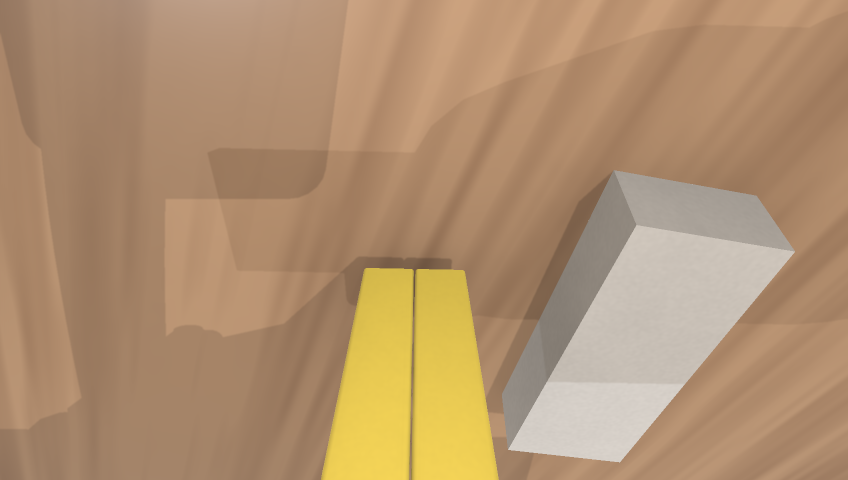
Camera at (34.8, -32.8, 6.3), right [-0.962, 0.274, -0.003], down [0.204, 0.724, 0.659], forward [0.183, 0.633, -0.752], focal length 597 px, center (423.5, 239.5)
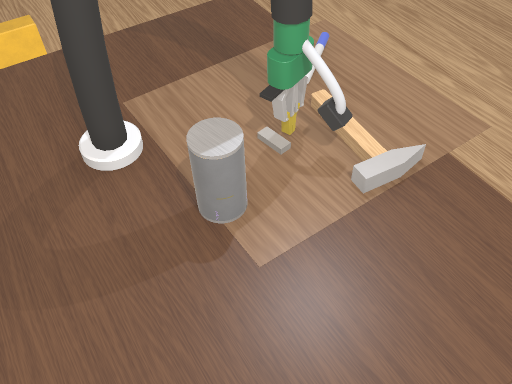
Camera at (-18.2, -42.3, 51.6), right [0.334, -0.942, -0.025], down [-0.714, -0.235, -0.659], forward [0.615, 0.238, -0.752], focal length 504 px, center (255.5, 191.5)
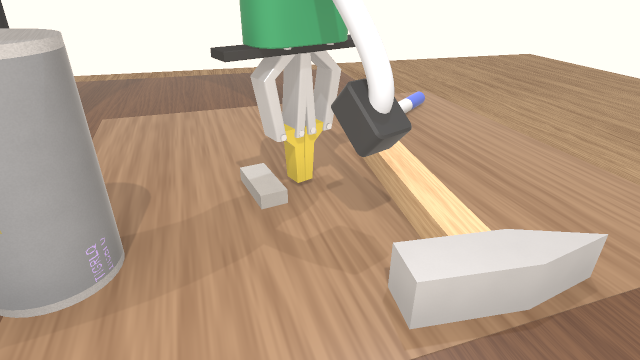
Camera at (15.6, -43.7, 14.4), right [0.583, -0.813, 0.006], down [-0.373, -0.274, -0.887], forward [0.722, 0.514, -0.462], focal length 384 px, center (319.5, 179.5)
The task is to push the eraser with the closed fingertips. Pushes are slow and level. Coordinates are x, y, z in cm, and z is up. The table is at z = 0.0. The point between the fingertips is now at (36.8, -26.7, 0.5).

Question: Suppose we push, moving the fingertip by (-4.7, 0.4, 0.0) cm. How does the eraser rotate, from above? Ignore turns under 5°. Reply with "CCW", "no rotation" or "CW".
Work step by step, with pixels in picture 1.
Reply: The push goes from (413, 307) to (755, 262).
In picture 1, it goes mostly right.
The center of mass is at (617, 338). Projected to the push's height, it's at (615, 333).
The push's line passes above the center of mass.
Pushing right, above the center of mass, turns it clockwise.
Answer: CW
